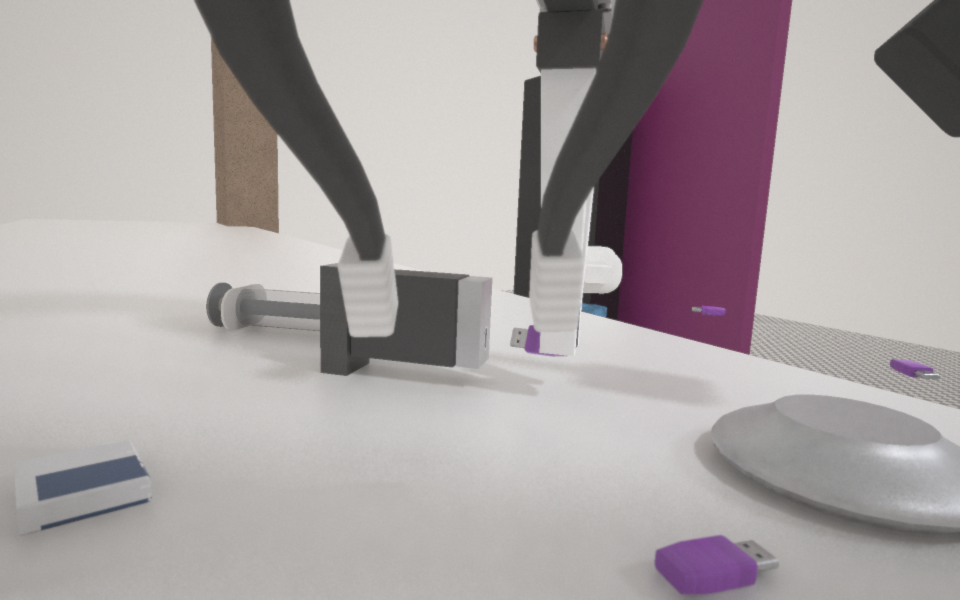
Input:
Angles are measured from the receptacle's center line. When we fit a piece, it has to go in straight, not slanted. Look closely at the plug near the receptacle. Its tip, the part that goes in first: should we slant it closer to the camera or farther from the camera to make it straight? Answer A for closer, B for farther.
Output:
A
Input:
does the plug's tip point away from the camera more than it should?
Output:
yes
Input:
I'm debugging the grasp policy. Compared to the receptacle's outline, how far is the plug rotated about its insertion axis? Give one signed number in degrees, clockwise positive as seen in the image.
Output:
26°
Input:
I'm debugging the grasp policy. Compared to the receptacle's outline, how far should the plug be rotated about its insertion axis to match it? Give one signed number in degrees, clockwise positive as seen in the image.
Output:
-26°
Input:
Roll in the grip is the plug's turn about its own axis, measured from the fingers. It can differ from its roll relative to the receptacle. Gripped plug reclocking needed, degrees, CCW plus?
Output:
+26°
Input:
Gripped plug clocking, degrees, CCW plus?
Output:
-26°
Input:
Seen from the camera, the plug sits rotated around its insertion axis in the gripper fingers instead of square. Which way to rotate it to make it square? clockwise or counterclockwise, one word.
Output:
counterclockwise
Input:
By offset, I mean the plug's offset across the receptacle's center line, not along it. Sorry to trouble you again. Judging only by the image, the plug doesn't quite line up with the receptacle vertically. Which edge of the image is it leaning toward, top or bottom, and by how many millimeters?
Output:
Top, 1.6 mm
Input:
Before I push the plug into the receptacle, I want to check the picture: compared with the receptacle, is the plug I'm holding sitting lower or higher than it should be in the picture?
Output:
higher
